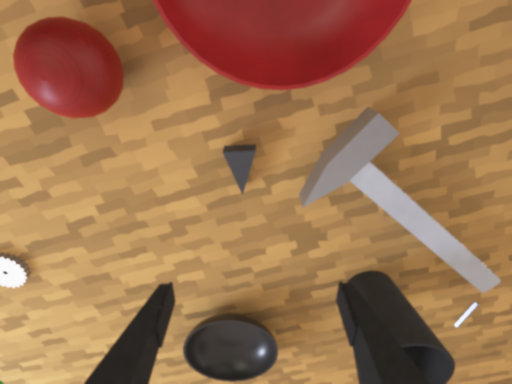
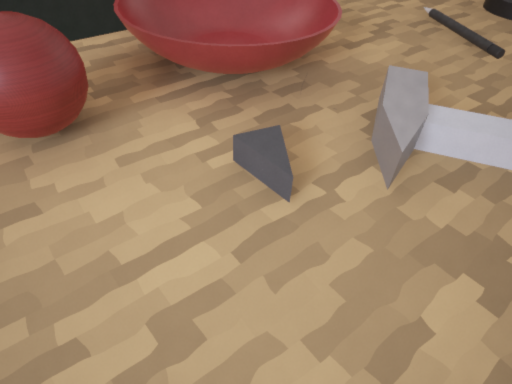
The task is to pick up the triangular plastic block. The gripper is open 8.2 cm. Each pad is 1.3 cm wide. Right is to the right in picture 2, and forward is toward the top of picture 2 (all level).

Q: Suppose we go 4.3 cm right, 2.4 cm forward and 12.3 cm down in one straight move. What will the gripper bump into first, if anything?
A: Nothing
